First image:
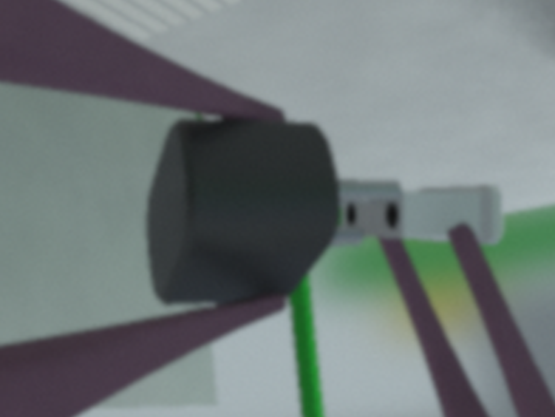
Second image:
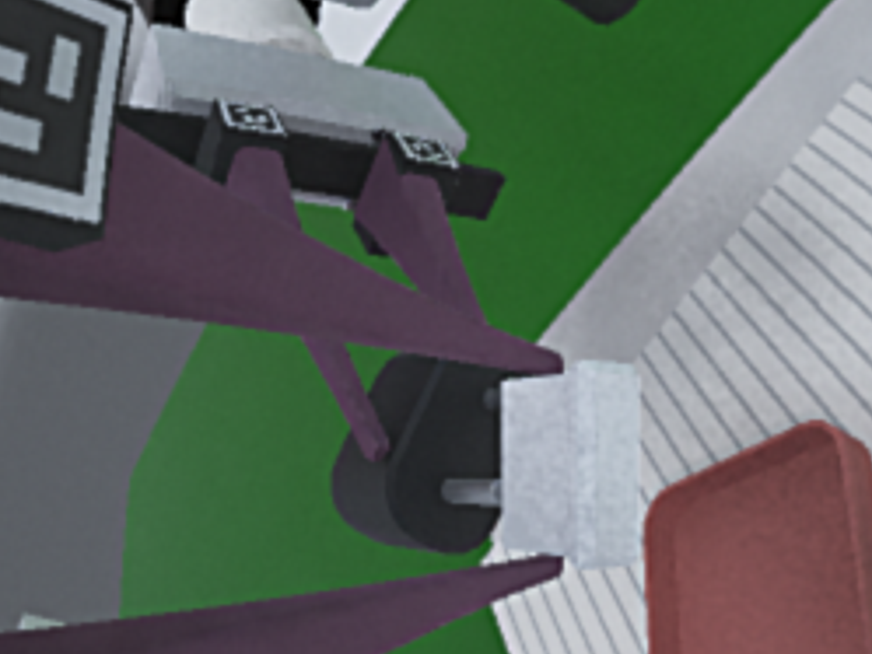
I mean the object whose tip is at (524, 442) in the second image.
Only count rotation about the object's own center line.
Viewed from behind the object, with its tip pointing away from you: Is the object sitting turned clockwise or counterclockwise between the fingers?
Counterclockwise
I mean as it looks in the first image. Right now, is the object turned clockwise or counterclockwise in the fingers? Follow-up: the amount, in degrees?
28.1 deg counterclockwise
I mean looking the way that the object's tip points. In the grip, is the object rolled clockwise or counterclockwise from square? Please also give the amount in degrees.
28.1 deg counterclockwise
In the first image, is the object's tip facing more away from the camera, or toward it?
Away
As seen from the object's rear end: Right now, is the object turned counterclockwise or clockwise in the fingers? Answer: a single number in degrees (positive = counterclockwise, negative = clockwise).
+28.1
